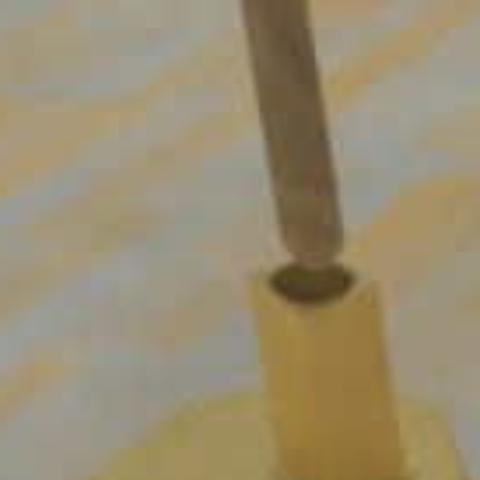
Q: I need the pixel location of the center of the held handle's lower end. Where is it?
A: (316, 260)
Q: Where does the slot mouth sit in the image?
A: (311, 281)
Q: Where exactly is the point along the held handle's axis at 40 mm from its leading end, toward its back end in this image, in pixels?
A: (280, 41)
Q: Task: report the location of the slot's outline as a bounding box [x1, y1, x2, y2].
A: [268, 259, 354, 304]
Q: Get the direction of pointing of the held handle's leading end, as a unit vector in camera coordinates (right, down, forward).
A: [0.11, 0.91, 0.40]
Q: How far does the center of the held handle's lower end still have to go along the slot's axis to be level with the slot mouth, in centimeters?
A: 0.32 cm
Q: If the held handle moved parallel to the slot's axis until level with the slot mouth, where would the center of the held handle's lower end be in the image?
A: (319, 277)
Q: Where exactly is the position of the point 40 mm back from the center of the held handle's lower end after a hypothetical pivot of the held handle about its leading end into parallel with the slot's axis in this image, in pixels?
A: (281, 41)
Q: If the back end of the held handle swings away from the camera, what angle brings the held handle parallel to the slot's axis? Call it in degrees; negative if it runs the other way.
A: 0
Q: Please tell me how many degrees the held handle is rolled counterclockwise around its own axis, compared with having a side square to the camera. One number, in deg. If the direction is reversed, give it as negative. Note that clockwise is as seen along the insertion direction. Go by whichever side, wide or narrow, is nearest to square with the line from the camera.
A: 28
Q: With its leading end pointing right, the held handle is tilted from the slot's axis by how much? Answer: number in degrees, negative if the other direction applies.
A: 0
